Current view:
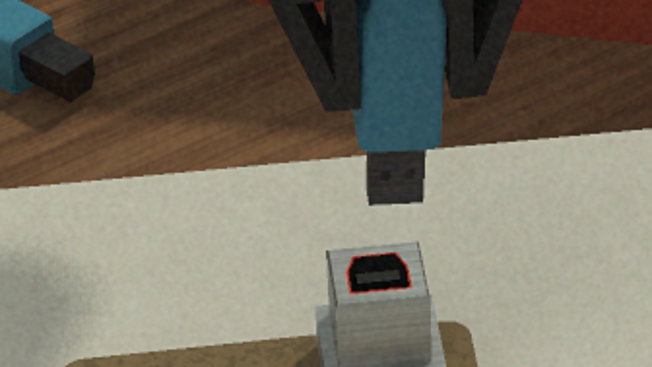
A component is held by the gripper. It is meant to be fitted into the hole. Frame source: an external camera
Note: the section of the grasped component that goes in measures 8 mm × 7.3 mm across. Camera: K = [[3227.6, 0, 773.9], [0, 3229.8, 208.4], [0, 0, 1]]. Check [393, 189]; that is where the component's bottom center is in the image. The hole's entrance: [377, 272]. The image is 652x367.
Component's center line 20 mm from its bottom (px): [397, 81]
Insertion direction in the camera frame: [-0.05, 0.77, 0.63]
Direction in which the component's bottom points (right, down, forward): [-0.10, 0.78, 0.62]

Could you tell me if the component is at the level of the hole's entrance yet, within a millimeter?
No
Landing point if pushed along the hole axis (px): [396, 279]
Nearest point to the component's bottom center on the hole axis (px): [374, 182]

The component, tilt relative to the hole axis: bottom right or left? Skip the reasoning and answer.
Left

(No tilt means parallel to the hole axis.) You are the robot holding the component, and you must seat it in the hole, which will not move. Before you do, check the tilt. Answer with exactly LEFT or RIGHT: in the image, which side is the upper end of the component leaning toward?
RIGHT

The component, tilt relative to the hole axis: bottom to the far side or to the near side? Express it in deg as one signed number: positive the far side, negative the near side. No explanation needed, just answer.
0

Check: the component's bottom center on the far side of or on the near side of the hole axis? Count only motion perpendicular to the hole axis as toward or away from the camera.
Near side

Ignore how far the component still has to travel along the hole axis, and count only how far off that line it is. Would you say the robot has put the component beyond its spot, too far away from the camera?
No
